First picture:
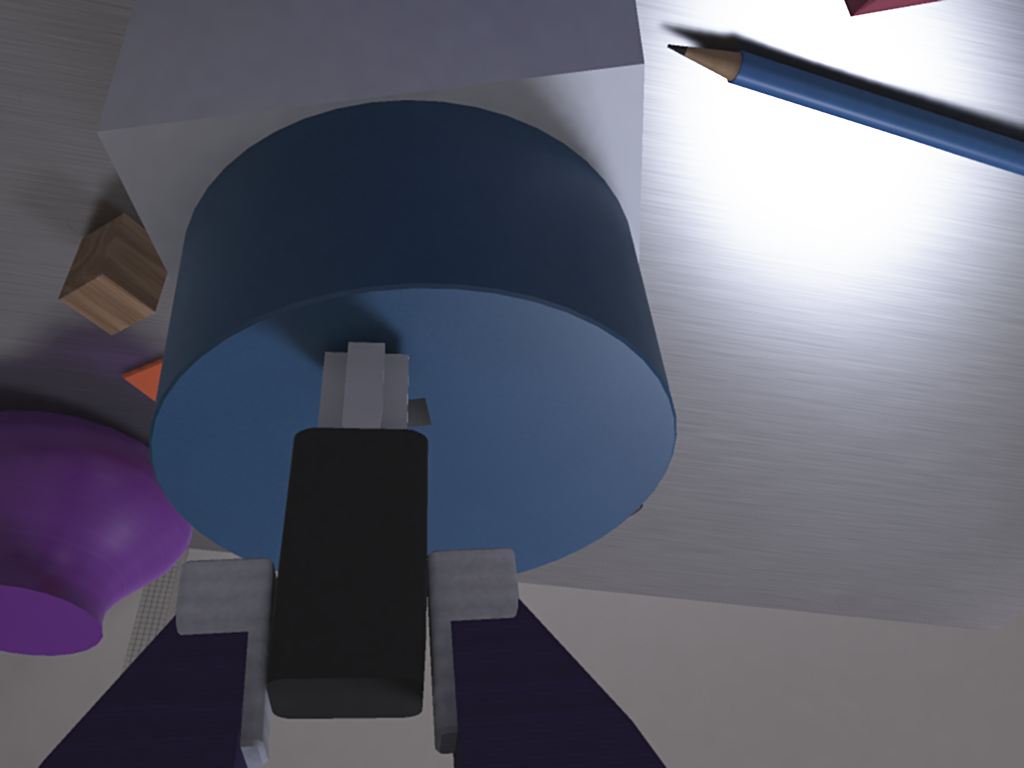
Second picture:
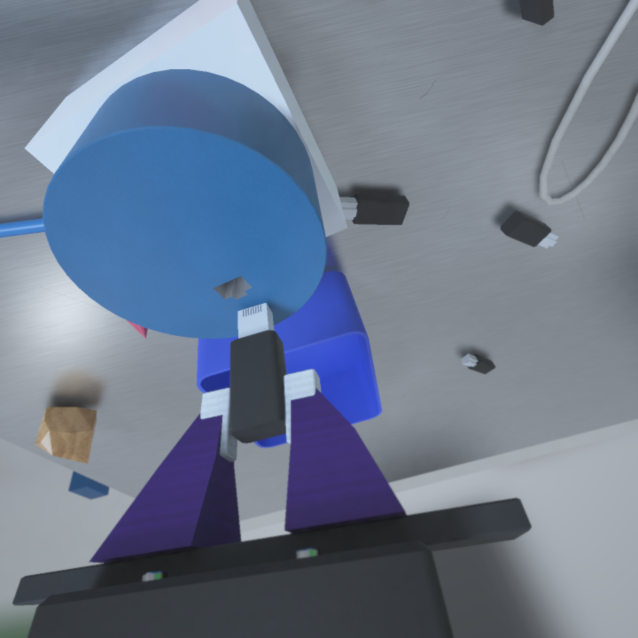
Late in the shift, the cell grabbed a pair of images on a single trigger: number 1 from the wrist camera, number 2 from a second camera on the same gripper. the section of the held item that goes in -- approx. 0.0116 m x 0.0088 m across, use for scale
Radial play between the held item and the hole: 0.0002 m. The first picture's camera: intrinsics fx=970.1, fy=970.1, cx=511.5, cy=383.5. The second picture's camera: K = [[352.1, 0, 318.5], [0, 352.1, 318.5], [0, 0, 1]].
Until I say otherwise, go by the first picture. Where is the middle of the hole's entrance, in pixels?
x=390, y=416
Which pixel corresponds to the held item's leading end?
x=367, y=367
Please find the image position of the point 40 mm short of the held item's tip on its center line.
x=351, y=627
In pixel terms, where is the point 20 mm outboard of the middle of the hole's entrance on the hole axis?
x=391, y=528
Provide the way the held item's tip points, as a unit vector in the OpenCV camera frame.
[-0.05, -0.77, 0.64]
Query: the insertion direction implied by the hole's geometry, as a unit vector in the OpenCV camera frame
[-0.09, -0.77, 0.63]
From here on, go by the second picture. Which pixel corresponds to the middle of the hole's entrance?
x=232, y=288
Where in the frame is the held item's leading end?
x=255, y=311
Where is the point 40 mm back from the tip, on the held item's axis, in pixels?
x=260, y=406
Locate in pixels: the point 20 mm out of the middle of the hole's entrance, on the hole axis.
x=230, y=331
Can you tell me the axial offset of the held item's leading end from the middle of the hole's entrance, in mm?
1.6 mm
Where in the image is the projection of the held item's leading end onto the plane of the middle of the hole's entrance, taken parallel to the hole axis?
x=255, y=308
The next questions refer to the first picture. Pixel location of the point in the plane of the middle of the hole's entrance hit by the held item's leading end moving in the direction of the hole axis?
x=367, y=358
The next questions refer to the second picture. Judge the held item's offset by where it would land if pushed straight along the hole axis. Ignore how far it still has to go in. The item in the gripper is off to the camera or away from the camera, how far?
Away from the camera, 11.0 mm.
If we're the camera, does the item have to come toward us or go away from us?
toward us
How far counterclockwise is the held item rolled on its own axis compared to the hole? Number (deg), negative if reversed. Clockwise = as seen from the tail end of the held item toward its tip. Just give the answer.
-10
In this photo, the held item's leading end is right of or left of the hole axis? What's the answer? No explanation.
Right
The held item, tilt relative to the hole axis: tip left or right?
Left
